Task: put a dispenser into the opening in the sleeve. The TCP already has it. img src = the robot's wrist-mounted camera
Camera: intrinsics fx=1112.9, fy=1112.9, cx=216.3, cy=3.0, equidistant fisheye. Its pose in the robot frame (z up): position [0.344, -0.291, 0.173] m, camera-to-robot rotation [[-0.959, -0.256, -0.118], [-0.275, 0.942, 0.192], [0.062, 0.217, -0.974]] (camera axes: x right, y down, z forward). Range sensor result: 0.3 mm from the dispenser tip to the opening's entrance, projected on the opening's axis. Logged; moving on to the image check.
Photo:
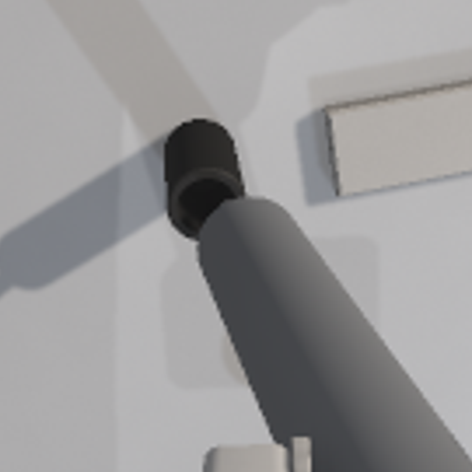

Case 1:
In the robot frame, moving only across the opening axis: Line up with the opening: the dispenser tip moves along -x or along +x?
+x
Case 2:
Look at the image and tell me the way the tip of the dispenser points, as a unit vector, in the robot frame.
[0.07, 0.12, -0.99]
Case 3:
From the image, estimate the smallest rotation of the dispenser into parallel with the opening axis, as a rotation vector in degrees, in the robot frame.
[-7, 4, 0]
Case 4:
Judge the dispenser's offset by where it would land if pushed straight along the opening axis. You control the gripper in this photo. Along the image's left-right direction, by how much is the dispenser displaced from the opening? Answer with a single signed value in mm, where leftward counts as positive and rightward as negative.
-2.7 mm
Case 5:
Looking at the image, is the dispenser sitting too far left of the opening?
No
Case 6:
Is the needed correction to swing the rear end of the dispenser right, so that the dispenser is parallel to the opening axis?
No
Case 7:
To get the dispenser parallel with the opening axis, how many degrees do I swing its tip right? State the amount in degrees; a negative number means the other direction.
6.2
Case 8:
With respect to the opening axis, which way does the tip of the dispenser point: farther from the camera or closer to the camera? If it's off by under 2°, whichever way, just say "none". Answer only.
Farther
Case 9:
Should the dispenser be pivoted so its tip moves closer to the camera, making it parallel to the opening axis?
Yes
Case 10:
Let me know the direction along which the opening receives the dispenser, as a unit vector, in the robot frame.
[0.00, 0.00, -1.00]
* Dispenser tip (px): (226, 206)
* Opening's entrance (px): (207, 206)
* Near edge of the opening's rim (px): (202, 178)
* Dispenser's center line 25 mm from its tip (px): (259, 265)
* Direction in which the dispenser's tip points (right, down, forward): [-0.16, -0.12, 0.98]
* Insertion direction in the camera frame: [-0.06, -0.22, 0.97]
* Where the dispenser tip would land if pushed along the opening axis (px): (225, 205)
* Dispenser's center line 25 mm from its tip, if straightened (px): (239, 282)
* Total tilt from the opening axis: 7.7°
